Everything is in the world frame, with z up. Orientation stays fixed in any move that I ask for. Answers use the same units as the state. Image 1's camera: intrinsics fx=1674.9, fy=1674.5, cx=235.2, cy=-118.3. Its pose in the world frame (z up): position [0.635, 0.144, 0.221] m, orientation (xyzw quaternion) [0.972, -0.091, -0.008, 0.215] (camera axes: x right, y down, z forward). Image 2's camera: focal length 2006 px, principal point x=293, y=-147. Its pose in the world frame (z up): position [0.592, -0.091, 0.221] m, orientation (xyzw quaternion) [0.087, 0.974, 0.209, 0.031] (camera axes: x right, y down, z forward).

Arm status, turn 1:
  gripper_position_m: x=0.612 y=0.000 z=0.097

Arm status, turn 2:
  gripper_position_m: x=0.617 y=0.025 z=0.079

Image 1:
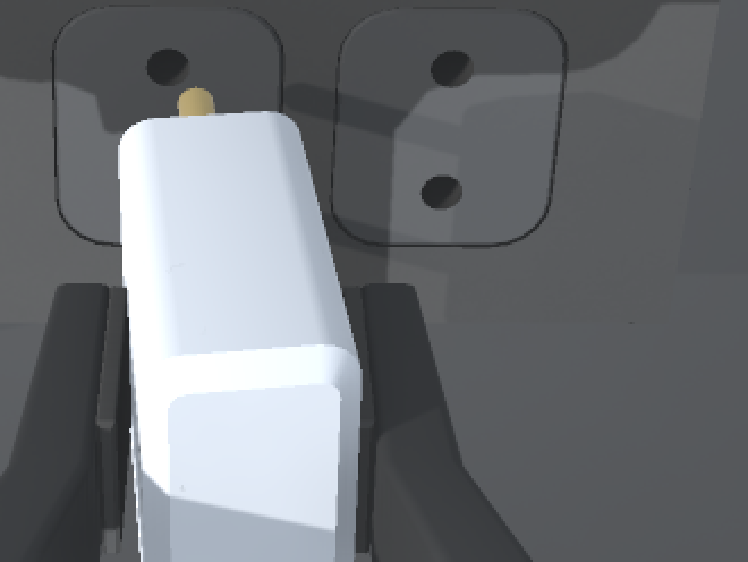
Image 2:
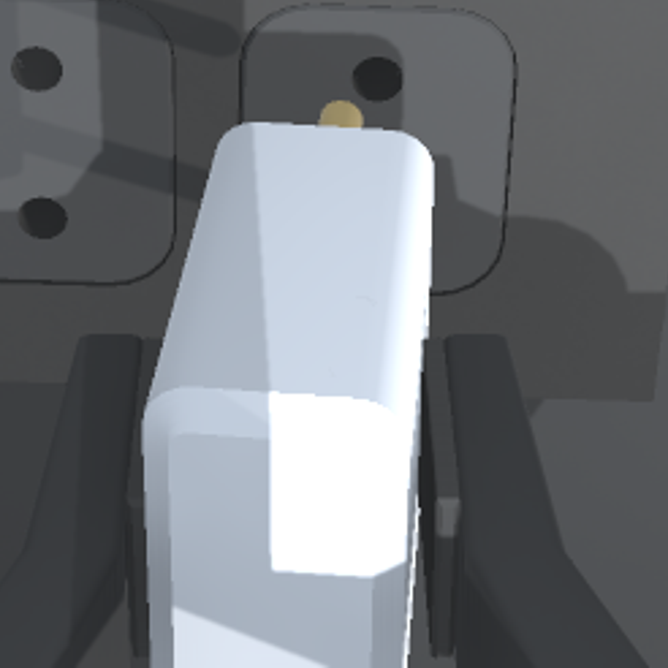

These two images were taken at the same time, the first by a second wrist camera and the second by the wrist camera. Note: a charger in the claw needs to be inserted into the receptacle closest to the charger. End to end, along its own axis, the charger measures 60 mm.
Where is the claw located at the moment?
x=0.617 y=0.025 z=0.079
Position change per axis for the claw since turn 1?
x=0.005 y=0.025 z=-0.018
